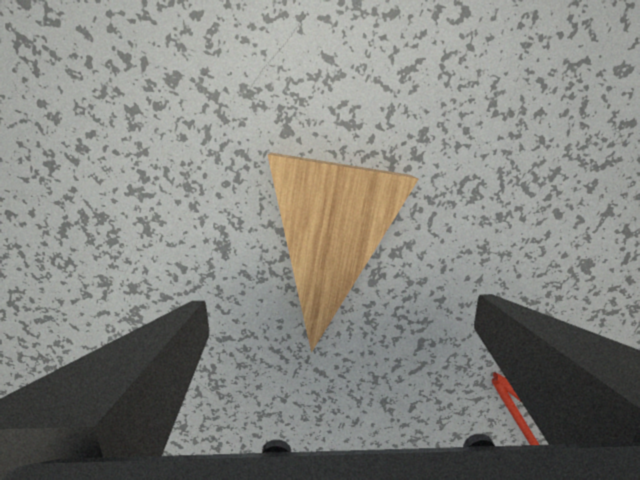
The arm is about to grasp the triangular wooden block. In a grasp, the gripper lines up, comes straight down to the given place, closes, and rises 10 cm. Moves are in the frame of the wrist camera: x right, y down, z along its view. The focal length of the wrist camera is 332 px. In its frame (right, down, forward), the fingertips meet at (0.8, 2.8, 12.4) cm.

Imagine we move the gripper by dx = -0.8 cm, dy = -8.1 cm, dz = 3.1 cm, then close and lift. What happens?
The fingers miss it, and close on air.

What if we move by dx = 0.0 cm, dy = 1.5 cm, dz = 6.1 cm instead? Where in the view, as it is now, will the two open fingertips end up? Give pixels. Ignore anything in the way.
(244, 318) and (424, 314)

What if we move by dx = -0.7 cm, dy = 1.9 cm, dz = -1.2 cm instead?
(175, 382) and (471, 374)

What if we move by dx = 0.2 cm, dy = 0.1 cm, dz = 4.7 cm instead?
(243, 296) and (437, 292)
